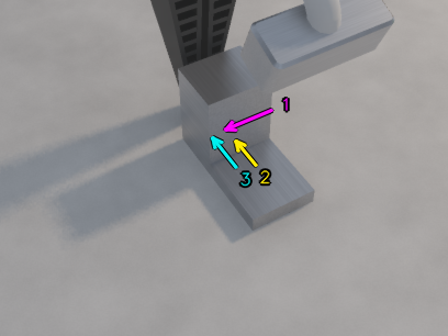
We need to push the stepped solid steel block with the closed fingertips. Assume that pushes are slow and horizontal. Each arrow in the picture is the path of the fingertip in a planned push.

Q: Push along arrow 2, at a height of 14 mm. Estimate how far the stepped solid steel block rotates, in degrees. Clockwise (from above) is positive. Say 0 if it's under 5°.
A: 0
